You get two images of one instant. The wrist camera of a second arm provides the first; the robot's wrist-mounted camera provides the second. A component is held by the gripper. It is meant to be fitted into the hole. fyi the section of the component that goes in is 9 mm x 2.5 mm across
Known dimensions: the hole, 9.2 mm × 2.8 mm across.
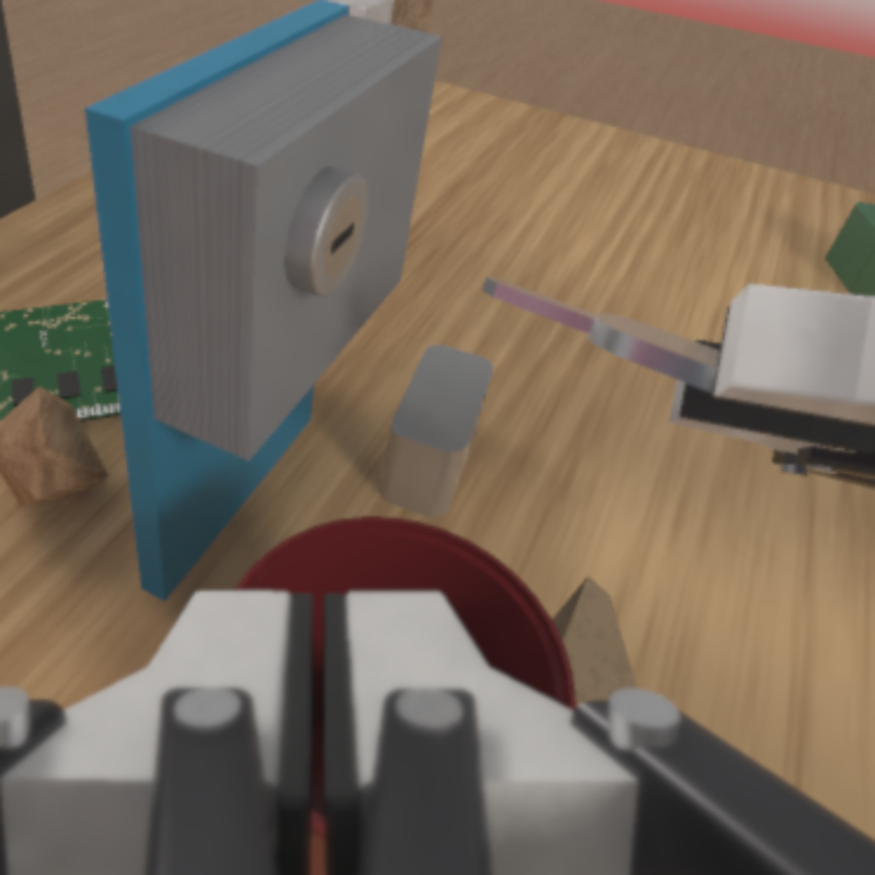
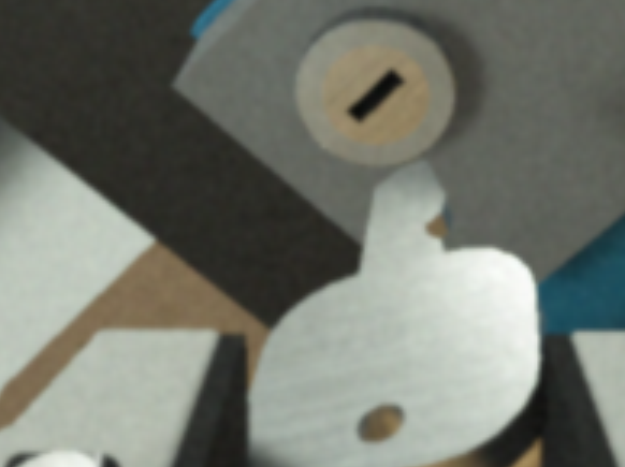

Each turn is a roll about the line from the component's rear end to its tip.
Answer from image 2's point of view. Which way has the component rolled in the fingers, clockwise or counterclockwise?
counterclockwise
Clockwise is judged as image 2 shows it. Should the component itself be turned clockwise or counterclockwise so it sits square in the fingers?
clockwise
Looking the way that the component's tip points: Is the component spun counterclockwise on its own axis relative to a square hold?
yes
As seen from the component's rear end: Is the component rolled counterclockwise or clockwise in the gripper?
counterclockwise
